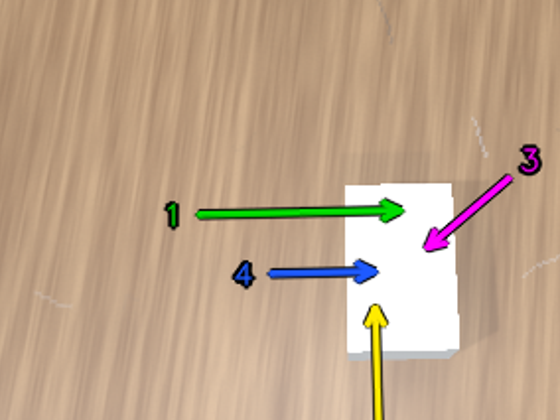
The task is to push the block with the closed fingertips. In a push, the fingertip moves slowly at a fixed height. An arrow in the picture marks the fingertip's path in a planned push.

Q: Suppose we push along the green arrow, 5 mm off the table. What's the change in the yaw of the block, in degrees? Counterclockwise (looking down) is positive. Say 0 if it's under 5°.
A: -44
